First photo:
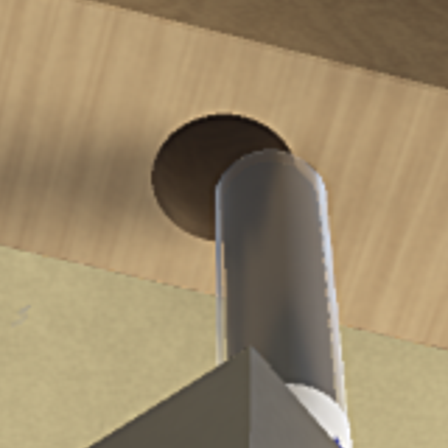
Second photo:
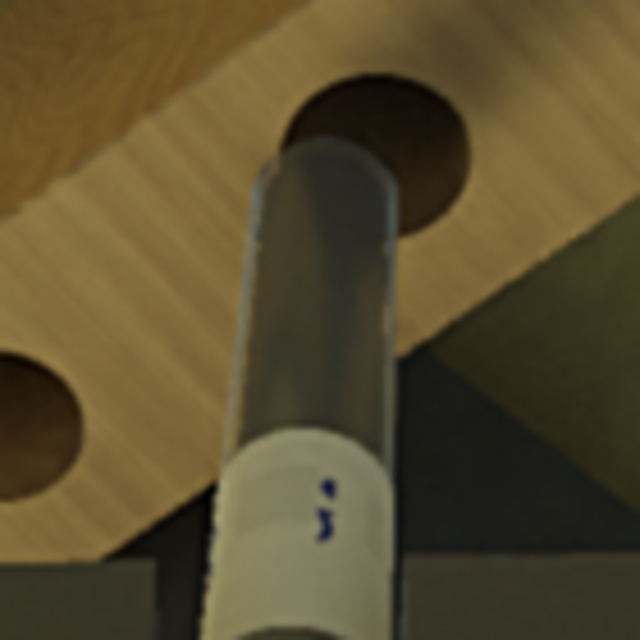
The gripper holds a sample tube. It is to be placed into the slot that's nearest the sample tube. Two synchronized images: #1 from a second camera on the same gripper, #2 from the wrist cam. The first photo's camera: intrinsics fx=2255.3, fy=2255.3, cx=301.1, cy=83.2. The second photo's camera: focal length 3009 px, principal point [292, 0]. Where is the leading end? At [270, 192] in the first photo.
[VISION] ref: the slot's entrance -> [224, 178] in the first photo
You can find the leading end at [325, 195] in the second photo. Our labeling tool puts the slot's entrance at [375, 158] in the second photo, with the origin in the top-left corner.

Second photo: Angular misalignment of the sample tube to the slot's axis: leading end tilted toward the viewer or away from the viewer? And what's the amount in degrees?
0°
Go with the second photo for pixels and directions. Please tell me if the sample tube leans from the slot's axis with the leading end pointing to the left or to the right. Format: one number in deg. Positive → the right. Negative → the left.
3
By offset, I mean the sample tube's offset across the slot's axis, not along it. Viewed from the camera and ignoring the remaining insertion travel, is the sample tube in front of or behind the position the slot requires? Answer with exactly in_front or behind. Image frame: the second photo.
behind
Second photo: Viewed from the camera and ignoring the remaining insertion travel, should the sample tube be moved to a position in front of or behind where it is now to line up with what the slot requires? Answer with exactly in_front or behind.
in_front
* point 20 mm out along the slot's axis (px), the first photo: [219, 309]
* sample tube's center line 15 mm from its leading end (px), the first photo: [276, 296]
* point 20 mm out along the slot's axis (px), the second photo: [388, 334]
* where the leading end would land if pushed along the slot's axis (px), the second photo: [325, 192]
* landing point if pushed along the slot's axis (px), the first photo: [270, 190]
